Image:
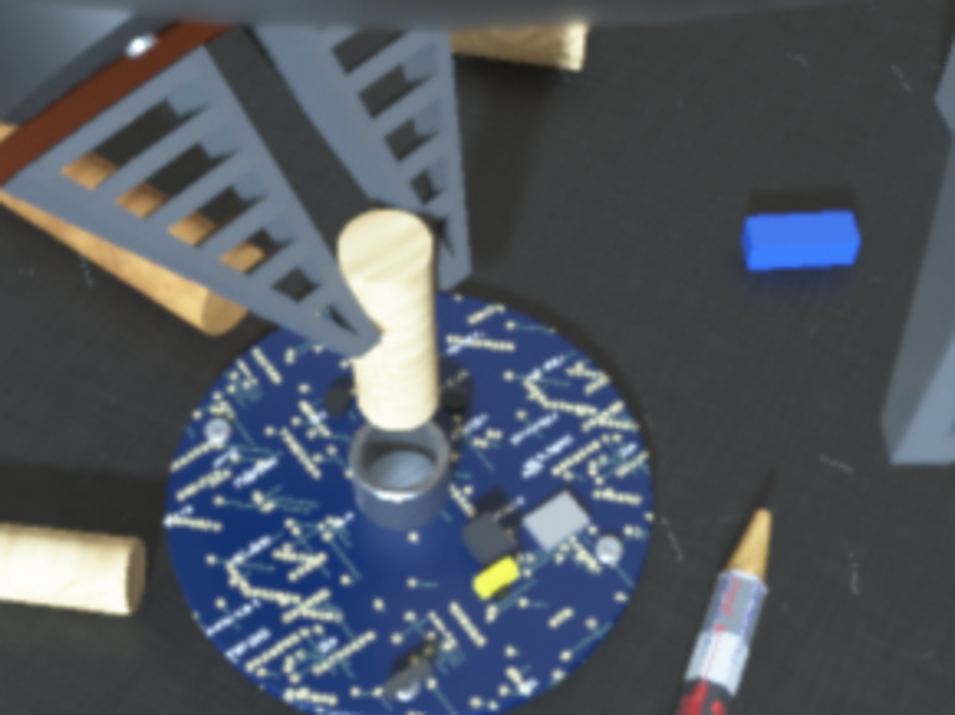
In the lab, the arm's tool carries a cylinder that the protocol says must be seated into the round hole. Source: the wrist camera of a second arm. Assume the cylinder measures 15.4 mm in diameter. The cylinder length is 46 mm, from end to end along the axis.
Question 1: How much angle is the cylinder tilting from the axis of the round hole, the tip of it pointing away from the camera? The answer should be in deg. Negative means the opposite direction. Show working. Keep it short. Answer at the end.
Tip at (398, 394)
30 mm back along its center line: (390, 302)
If it were straight, that would be at (390, 302)
The difference has a component of 0.0 px away from the camera
At about 4.68 px/mm, that's 0.0 / 4.68 = 0.0 mm
Its upper end leans asin(0.0 / 30) = 0° that way
=> 0
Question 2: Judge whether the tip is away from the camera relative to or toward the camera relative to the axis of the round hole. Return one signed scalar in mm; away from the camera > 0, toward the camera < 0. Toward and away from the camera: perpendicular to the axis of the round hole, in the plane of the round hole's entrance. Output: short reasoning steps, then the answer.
Tip at (398, 394), round hole at (399, 452)
Gap along the axis ≈ 21.0 mm
Pushed straight in, it lands at (403, 449)
Its miss has a component of 3.3 px away from the camera
Scale that way ≈ 4.29 px/mm
Offset = 3.3 / 4.29 = 0.8 mm
=> 0.8
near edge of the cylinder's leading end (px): (402, 428)
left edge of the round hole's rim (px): (359, 456)
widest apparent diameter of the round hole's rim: 79 px
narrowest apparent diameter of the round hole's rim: 68 px
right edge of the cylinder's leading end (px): (438, 390)
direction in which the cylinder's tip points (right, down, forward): [0.03, 0.49, 0.87]
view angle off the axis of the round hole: 30 degrees
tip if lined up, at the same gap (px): (393, 398)
